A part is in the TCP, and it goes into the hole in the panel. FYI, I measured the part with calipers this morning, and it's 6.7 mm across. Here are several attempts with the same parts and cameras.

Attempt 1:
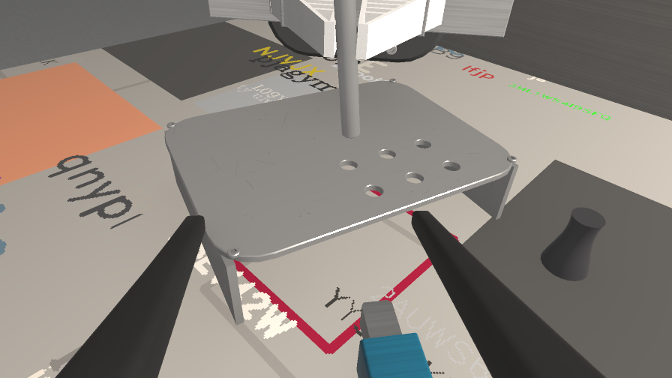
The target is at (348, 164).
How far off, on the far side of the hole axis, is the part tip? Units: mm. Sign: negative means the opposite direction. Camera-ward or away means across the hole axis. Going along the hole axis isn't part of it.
-11

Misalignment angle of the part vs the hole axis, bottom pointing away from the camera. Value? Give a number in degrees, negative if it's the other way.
2

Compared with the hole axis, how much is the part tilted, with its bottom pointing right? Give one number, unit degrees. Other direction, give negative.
6

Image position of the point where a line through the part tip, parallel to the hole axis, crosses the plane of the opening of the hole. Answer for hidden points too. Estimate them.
(347, 180)

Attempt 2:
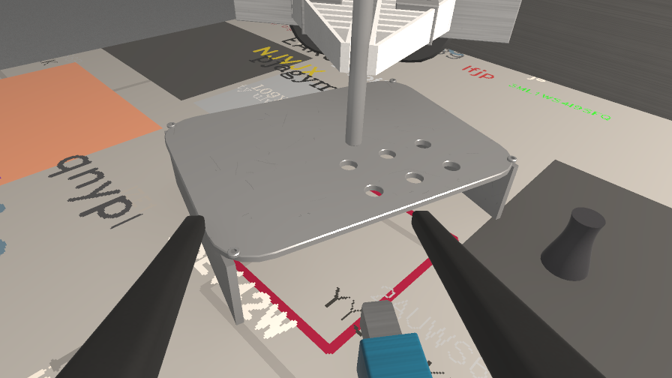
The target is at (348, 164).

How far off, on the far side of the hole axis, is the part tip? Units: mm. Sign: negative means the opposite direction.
1

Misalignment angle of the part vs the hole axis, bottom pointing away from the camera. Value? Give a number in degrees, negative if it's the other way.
0

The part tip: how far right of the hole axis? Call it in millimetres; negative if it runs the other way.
1

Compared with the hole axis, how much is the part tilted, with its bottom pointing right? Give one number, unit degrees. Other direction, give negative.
0

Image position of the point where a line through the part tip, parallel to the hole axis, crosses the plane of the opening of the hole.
(351, 164)

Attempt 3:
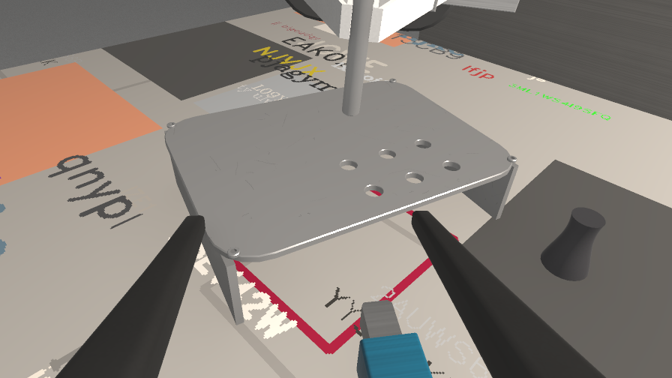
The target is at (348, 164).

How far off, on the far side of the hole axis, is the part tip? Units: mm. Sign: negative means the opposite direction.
-2

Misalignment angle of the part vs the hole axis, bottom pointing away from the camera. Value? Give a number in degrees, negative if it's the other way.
8

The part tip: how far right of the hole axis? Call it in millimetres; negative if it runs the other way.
-1

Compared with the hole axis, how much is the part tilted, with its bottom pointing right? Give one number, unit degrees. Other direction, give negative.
-3

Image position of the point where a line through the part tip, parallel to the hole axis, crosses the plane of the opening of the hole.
(346, 168)

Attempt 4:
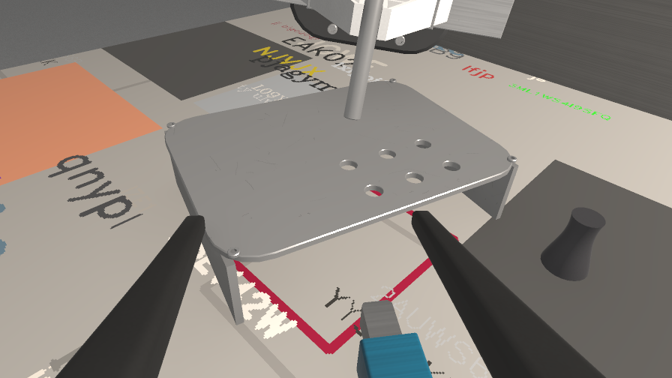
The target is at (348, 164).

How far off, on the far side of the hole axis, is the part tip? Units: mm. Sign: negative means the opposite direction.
1

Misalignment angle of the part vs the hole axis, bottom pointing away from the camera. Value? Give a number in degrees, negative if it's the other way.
-16

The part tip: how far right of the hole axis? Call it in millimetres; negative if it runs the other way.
0

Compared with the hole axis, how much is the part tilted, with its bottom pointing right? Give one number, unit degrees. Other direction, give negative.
-7

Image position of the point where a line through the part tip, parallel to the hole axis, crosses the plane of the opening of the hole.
(348, 163)

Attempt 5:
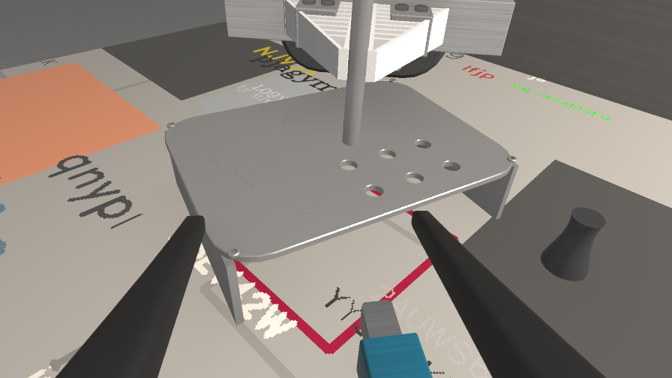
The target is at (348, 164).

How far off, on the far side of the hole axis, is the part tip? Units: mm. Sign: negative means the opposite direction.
1

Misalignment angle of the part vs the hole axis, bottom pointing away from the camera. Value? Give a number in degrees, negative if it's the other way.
7

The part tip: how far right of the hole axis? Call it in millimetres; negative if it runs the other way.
0

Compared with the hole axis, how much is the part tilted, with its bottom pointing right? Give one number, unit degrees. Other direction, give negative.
-1

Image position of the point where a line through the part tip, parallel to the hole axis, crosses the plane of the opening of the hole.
(348, 162)

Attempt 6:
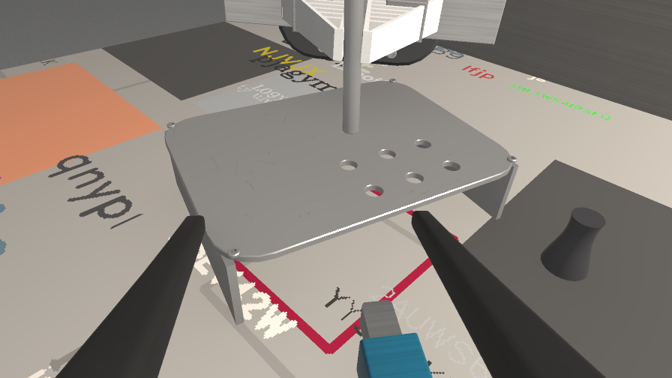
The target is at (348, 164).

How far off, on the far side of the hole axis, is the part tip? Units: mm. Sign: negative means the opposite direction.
4

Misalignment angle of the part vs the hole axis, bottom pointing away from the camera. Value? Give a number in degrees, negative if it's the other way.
1

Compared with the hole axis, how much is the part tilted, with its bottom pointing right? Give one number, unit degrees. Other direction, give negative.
2

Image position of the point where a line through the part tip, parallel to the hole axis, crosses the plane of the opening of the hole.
(348, 159)

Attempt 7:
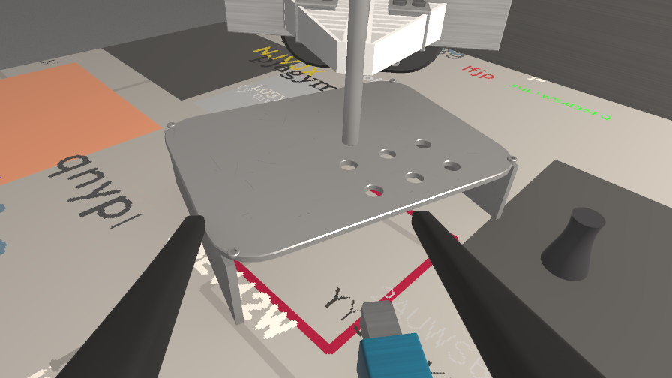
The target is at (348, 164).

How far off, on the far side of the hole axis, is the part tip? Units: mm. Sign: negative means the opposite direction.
0

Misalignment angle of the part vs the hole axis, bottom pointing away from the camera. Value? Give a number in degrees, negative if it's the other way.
0

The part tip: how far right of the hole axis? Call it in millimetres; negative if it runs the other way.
0

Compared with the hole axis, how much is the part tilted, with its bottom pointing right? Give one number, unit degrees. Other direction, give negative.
0

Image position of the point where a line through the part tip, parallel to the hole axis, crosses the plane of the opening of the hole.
(348, 164)

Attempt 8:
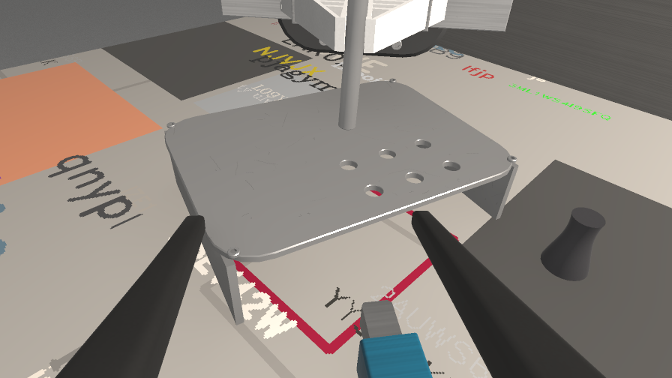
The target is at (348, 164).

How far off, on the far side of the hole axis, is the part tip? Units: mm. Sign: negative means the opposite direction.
-3

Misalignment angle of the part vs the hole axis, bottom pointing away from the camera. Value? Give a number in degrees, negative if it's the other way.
0

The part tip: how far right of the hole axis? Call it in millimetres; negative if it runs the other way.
-2

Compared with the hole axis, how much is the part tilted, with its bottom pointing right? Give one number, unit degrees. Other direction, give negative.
-2

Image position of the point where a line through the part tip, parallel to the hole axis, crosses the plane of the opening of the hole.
(344, 169)
